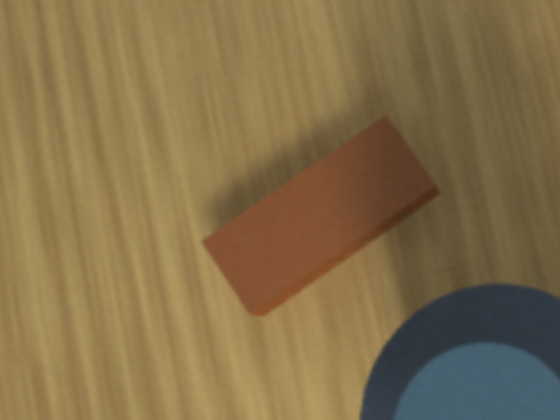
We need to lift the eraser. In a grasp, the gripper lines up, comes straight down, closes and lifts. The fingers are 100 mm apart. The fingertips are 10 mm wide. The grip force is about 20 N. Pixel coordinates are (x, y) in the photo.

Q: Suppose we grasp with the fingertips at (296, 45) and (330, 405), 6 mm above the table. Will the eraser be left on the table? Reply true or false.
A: false
